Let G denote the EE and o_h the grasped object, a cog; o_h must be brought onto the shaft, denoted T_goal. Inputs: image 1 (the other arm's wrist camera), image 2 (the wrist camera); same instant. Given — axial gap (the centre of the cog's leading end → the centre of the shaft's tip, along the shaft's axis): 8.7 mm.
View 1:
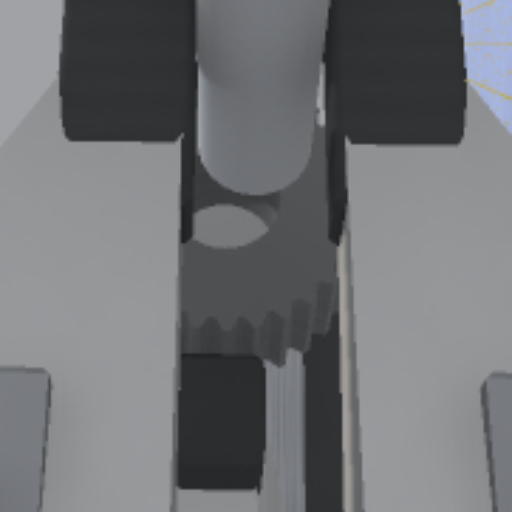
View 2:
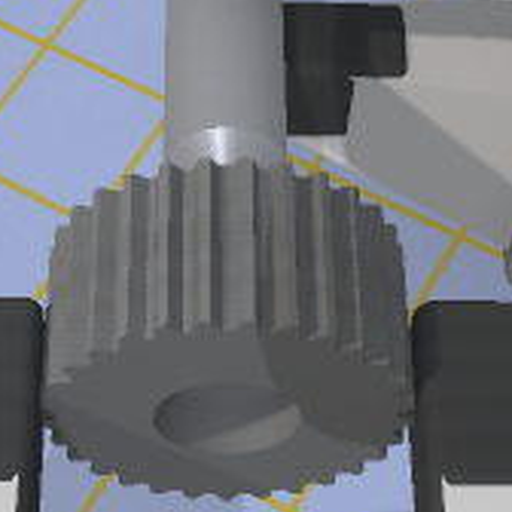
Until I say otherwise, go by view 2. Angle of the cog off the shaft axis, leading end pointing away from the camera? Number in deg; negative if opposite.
0.0
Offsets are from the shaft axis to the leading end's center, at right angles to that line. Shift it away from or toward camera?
Away
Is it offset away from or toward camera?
Toward
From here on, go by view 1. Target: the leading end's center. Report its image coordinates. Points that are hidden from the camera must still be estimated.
(225, 196)
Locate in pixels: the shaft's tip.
(254, 153)
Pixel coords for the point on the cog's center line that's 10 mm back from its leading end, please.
(224, 241)
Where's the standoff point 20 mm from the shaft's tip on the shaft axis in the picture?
(248, 247)
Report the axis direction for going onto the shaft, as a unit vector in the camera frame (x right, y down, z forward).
[0.01, -0.56, -0.83]
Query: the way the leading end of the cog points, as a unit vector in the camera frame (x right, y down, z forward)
[0.01, -0.56, -0.83]
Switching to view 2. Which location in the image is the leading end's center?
(225, 265)
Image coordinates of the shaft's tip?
(225, 187)
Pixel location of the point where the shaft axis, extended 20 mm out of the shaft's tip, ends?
(227, 418)
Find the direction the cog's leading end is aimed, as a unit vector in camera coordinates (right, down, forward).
[0.01, -0.85, 0.52]
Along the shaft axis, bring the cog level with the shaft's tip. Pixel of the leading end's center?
(225, 167)
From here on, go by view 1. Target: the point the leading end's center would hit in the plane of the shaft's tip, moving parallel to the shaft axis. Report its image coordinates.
(226, 152)
